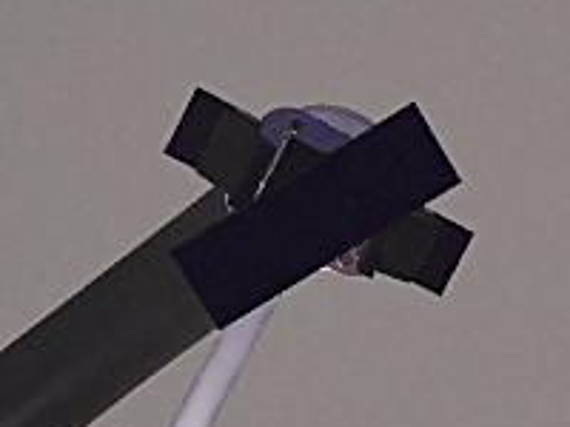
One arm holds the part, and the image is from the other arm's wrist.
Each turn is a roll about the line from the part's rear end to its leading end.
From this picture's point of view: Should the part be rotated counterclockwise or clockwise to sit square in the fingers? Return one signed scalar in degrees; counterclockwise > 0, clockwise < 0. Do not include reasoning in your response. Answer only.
31
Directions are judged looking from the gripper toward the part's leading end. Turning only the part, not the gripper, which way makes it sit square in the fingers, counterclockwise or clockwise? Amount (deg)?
clockwise, 31°
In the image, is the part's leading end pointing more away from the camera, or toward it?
toward
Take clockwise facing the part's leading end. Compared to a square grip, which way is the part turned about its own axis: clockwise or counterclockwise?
clockwise
